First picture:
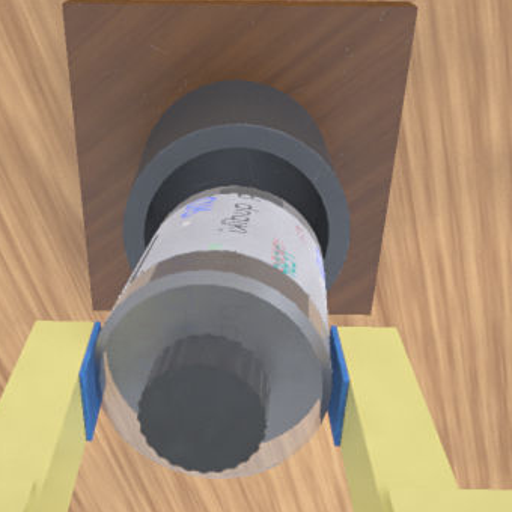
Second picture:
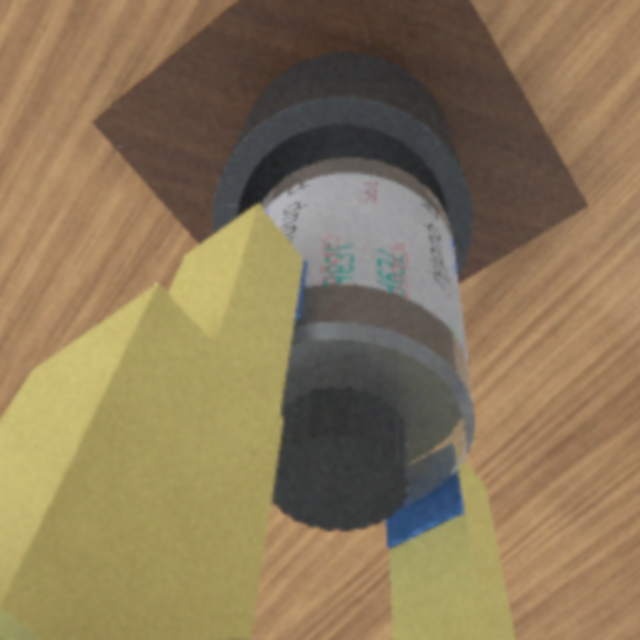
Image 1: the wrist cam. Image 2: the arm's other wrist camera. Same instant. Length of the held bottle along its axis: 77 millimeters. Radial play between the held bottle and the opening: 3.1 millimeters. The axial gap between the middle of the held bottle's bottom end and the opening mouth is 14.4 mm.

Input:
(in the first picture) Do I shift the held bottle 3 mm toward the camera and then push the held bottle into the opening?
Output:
No. Swing the held bottle's back end 5° right and 6° away from the camera, pivoting on its leading end. Then make that move, and push it straight in.
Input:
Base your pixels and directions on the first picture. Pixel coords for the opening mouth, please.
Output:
(236, 239)
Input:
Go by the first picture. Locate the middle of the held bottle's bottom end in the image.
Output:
(235, 269)
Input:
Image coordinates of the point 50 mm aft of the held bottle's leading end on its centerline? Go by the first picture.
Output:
(217, 352)
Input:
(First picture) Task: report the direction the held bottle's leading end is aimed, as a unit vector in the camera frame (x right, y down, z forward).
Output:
[0.11, -0.46, 0.88]
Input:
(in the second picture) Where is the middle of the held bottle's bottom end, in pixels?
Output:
(351, 247)
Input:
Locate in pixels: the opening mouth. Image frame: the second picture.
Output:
(342, 231)
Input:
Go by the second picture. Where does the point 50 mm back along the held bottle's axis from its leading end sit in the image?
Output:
(343, 381)
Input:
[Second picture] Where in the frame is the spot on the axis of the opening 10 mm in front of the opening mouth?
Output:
(341, 246)
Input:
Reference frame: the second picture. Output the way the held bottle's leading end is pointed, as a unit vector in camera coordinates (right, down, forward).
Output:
[0.04, -0.65, 0.76]
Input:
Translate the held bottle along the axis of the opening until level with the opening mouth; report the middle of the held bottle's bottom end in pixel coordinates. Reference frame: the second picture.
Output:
(352, 225)
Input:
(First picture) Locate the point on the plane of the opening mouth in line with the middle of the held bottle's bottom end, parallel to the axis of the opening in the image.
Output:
(235, 248)
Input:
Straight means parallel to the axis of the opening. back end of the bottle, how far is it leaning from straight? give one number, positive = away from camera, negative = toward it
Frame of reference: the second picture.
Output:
+7°
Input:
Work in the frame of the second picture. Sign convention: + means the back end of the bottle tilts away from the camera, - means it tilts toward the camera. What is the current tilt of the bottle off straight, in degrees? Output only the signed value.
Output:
+7
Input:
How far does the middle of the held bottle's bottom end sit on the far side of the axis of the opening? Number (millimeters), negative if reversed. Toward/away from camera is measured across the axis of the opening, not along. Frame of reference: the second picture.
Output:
-2
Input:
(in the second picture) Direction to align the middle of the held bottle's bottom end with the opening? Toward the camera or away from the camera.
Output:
away
